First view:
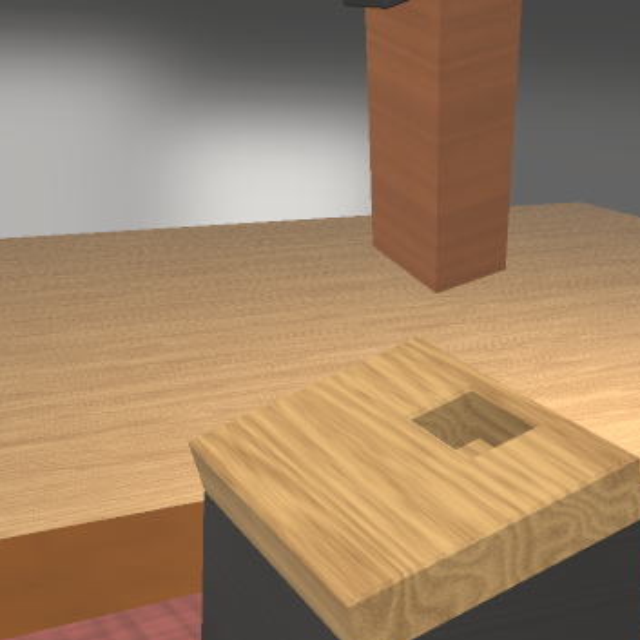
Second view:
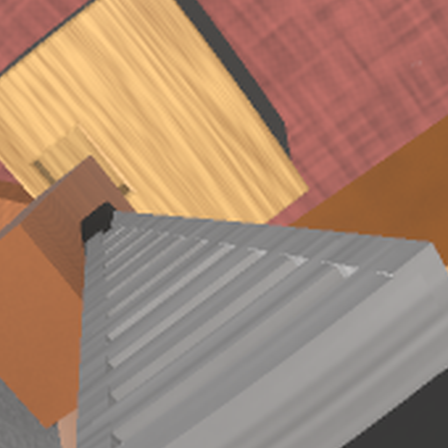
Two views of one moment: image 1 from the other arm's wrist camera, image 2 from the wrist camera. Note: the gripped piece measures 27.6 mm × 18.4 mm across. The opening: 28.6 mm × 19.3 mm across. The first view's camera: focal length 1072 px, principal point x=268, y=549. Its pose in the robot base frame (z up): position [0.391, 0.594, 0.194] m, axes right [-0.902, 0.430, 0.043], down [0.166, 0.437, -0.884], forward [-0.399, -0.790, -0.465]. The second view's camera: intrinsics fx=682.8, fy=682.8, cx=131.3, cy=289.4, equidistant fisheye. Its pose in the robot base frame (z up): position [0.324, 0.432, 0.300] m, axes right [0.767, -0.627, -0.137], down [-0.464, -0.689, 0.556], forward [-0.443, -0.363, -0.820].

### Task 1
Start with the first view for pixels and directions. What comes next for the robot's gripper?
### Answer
Swing the gripped piece's rear end 10 deg left and 6 deg away from the camera, pivoting on its tip. Shift the gripped piece 1.4 mm right. Then guide it straight in.
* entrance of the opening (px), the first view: x=470, y=420
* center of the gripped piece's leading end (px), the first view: x=437, y=257
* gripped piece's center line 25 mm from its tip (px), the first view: x=438, y=151
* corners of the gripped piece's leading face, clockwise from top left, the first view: x=372, y=246, x=438, y=224, x=505, y=269, x=436, y=294
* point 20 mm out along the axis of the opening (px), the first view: x=458, y=349
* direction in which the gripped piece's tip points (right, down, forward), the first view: [0.09, 0.73, 0.67]
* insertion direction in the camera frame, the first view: [0.25, 0.79, 0.56]
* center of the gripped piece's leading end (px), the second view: x=96, y=215
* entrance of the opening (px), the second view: x=82, y=177
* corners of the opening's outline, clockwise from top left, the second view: x=32, y=163, x=78, y=126, x=131, y=191, x=87, y=227
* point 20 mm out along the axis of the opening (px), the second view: x=86, y=192
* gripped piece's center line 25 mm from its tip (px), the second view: x=84, y=236
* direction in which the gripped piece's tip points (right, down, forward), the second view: [0.06, -0.31, 0.95]
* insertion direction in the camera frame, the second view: [-0.12, -0.38, 0.92]
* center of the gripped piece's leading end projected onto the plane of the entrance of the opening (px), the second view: x=86, y=177
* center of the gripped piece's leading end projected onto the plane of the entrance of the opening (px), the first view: x=465, y=420
